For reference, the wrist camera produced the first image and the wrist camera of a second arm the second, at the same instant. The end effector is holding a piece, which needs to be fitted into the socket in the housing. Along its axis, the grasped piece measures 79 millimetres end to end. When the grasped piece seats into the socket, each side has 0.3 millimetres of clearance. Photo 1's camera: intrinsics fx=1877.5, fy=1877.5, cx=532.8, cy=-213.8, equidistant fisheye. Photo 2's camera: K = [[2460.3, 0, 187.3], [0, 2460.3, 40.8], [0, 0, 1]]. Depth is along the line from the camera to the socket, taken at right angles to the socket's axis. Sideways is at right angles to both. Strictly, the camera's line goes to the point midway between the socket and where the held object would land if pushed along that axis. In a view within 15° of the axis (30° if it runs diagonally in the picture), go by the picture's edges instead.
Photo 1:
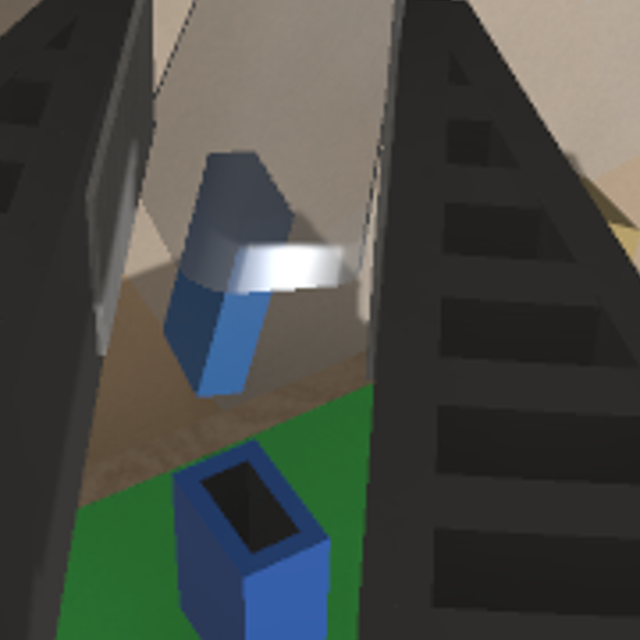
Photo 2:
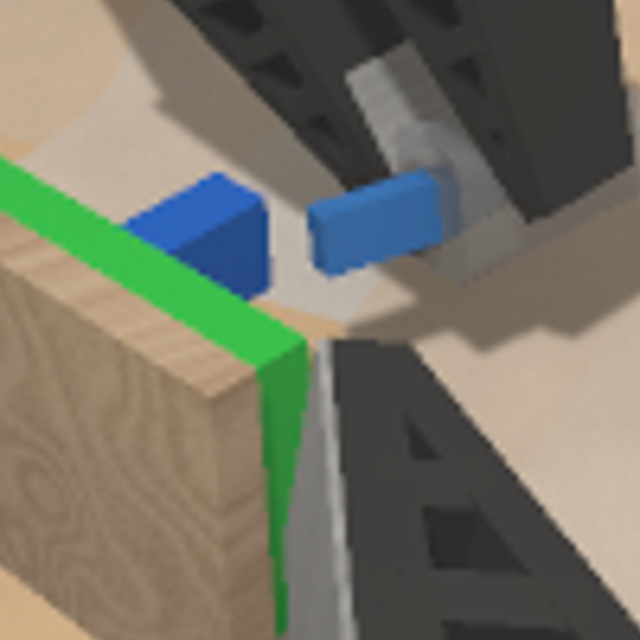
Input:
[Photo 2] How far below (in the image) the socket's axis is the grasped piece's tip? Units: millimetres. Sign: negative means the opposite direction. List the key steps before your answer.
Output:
Tip at (316, 242), socket at (244, 229)
Gap along the axis ≈ 10.9 mm
Pushed straight in, it lands at (247, 283)
Its miss has a component of 47.7 px toward the bottom of the picture
Scale that way ≈ 8.86 px/mm
Offset = 47.7 / 8.86 = 5.4 mm
Final answer: +5.4
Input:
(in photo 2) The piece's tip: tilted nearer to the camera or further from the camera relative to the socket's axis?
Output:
further
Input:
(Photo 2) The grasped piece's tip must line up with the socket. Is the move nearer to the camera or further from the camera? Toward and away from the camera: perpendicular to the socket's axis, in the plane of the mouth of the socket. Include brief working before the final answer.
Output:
Photo 2: tip at (316, 242), socket at (244, 229)
Photo 1: tip at (201, 363), socket at (249, 506)
Let g be the gap along the axis, d the offset away from photo 2's camera, and s the offset downward in photo 2
s ≈ 5.4 mm
In photo 2 it looks 6.5 mm out along the axis: 0.84 g - 0.54 d + 0.01 s = 6.5
In photo 1 it looks -3.9 mm across the axis (right is positive): -0.98 d + 0.22 s = -3.9
Solving: g = 11.0 mm, d = 5.2 mm
Final answer: nearer
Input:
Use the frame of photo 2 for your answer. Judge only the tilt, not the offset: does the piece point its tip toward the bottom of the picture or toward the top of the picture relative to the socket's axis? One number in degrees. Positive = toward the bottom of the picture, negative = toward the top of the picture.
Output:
-11
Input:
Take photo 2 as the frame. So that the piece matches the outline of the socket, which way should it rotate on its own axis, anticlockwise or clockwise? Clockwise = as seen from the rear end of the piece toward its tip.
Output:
anticlockwise
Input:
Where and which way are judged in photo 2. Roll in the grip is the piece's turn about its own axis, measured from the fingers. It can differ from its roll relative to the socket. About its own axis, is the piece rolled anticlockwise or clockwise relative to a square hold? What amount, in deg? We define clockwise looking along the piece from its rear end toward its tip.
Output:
28° anticlockwise
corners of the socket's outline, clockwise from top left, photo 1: (199, 480), (247, 460), (301, 532), (251, 554)
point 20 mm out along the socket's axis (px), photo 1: (248, 350)
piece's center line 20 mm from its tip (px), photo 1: (255, 167)
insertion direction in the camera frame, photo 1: [-0.10, 0.85, 0.52]
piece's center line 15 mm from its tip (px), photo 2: (427, 206)
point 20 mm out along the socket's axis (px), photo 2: (370, 158)
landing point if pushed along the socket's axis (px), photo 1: (203, 445)
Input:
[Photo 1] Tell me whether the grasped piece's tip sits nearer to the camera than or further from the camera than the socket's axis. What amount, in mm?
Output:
6.4 mm further
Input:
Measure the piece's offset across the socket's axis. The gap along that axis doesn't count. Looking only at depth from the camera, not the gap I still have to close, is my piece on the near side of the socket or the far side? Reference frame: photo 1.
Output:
It's on the far side.
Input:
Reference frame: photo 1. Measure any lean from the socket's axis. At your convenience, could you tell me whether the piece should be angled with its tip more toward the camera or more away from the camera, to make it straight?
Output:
Away
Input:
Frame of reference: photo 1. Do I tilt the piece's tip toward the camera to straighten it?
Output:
No.
